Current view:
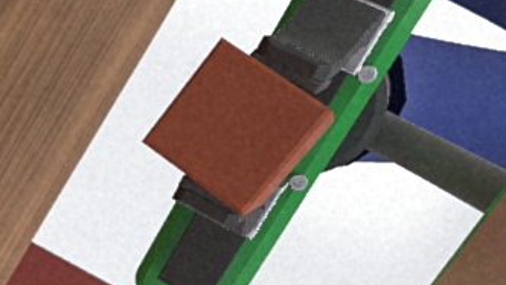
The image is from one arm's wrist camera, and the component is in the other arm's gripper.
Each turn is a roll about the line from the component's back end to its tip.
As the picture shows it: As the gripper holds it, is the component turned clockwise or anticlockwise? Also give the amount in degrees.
8° clockwise
